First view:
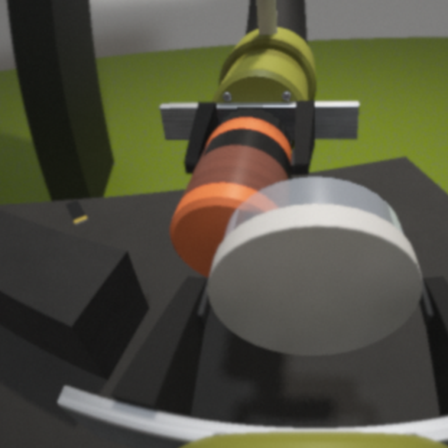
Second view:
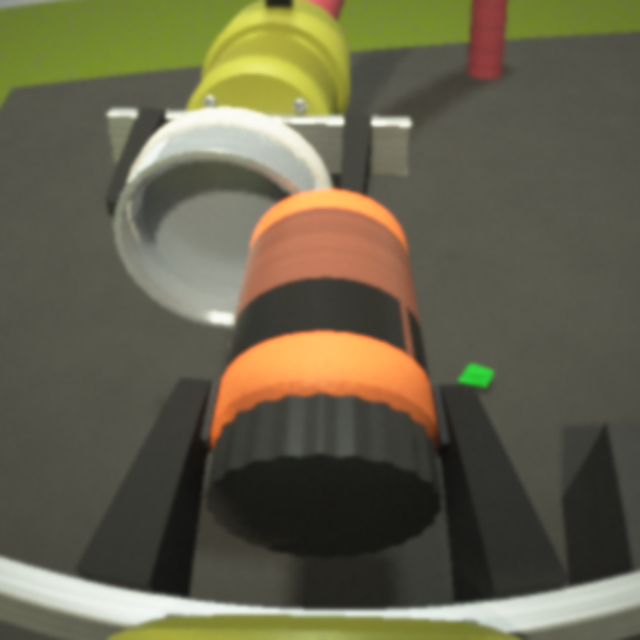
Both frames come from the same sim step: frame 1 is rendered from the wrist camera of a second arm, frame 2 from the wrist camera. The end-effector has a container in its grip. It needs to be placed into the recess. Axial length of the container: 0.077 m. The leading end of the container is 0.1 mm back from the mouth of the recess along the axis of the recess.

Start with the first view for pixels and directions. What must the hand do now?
Move the container 29.7 mm to the right and 4.4 mm nearer to the camera. Then slide it straight in.
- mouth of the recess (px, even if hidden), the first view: [313, 249]
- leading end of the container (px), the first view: [226, 248]
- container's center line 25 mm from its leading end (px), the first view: [236, 204]
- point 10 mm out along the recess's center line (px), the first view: [313, 230]
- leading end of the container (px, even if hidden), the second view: [328, 253]
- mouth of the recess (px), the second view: [218, 248]
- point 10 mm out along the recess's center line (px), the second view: [211, 271]
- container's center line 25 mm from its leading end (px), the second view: [327, 316]
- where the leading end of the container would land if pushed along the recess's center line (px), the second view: [328, 253]
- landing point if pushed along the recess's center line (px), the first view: [226, 248]
